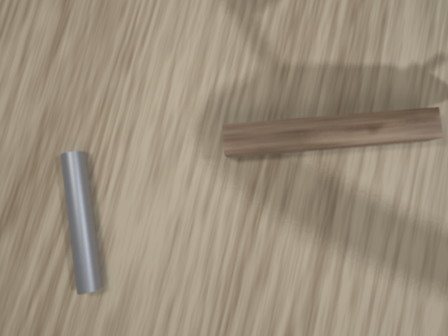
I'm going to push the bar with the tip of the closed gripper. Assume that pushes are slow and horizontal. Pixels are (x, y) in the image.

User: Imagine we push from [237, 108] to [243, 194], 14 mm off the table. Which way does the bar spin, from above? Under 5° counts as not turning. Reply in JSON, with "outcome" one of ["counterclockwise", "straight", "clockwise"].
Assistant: {"outcome": "counterclockwise"}
